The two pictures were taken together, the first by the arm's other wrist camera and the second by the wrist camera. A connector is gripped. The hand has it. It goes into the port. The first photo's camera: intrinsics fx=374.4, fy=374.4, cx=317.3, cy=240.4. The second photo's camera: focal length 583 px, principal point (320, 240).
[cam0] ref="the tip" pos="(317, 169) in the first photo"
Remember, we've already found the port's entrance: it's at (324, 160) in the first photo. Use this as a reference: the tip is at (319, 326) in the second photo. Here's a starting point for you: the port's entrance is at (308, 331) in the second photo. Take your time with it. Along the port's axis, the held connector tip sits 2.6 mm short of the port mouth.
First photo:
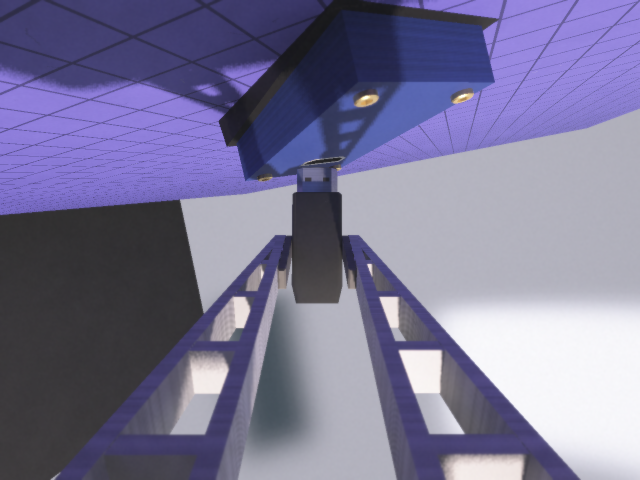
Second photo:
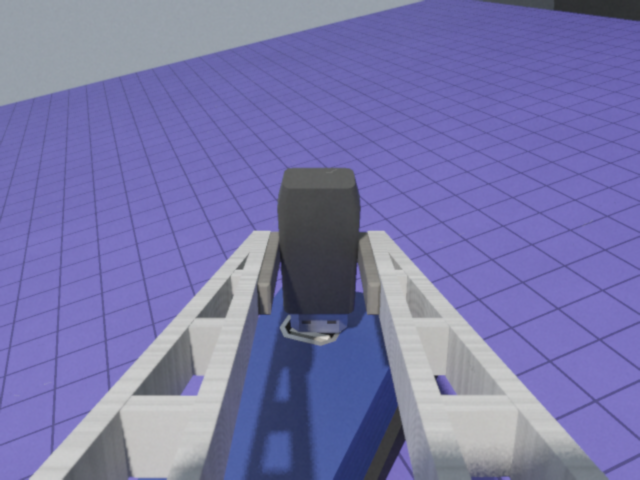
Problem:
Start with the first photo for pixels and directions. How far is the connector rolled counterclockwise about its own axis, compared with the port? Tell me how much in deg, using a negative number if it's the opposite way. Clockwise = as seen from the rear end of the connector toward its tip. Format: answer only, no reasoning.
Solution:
27
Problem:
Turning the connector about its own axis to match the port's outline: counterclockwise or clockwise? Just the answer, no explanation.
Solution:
Clockwise
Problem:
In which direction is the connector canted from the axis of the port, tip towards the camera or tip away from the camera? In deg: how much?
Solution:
Away, 7 degrees
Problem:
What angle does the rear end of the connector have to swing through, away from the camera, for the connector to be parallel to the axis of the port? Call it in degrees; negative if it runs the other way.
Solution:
7
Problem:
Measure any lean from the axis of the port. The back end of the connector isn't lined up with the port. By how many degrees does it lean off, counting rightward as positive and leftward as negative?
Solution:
-13°
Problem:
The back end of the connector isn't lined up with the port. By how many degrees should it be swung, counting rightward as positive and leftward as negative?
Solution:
+13°
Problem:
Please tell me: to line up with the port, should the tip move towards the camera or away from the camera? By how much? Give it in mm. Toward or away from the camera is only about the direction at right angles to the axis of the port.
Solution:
Away, 1.6 mm
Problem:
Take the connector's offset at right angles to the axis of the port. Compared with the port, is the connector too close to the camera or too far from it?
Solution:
Too close
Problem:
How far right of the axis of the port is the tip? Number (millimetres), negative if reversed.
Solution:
-3.2
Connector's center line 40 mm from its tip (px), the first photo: (317, 284)
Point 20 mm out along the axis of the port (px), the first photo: (337, 215)
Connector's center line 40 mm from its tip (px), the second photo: (318, 202)
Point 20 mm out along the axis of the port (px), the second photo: (288, 272)
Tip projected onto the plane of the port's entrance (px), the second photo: (321, 333)
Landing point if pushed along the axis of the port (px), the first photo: (315, 162)
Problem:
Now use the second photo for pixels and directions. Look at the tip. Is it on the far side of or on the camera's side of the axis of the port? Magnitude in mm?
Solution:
Camera's side, 2.2 mm
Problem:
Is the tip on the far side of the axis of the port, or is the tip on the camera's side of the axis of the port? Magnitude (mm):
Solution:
Camera's side, 2.2 mm
